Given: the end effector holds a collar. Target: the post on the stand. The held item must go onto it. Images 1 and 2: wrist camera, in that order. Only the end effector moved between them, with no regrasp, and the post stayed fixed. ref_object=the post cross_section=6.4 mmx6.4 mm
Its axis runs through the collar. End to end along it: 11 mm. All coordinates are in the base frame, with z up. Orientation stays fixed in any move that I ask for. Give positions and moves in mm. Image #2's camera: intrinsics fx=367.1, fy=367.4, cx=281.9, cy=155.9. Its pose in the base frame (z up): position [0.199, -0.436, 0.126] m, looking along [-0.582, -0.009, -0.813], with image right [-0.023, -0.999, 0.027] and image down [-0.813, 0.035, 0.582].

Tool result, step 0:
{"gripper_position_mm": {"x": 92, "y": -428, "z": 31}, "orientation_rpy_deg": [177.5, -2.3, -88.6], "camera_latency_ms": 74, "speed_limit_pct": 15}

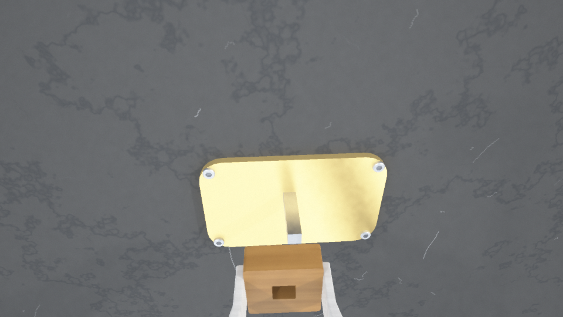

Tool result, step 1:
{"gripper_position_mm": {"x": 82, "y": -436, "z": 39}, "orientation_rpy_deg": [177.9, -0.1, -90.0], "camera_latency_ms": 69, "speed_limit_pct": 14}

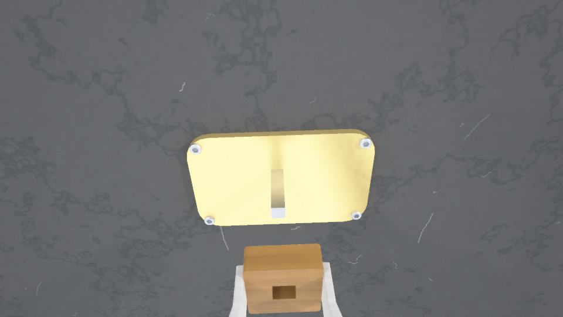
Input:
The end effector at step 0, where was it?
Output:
{"x": 92, "y": -428, "z": 31}
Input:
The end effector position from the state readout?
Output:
{"x": 82, "y": -436, "z": 39}
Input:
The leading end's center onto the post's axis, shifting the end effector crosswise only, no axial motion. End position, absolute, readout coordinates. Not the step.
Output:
{"x": 82, "y": -435, "z": 39}
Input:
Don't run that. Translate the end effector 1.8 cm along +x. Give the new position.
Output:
{"x": 100, "y": -436, "z": 39}
